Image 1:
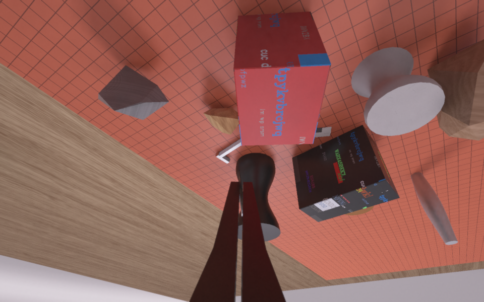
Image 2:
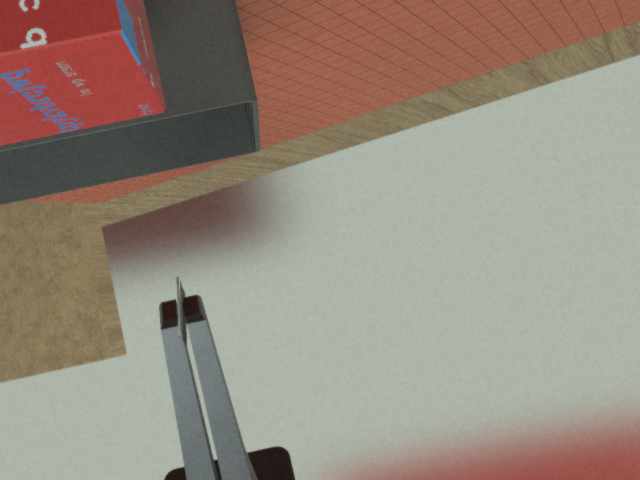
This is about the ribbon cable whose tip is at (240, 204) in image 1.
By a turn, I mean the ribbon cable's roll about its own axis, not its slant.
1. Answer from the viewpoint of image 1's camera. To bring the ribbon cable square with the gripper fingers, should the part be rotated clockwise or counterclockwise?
clockwise
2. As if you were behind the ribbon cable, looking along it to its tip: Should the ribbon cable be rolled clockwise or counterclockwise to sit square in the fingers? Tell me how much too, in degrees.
clockwise, 9°
